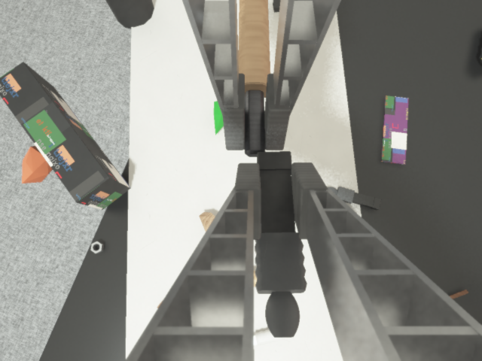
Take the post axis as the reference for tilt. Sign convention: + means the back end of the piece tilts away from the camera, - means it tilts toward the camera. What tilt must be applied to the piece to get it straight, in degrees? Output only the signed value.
+2
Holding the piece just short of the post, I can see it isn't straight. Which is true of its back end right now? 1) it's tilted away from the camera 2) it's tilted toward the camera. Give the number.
2
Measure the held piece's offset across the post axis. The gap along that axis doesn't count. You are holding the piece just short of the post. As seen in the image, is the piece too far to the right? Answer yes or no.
Yes
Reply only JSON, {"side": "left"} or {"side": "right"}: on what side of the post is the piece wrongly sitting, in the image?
{"side": "right"}
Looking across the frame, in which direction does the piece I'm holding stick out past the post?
To the right.
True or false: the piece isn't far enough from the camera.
True
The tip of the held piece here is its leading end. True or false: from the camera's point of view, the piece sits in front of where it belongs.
True
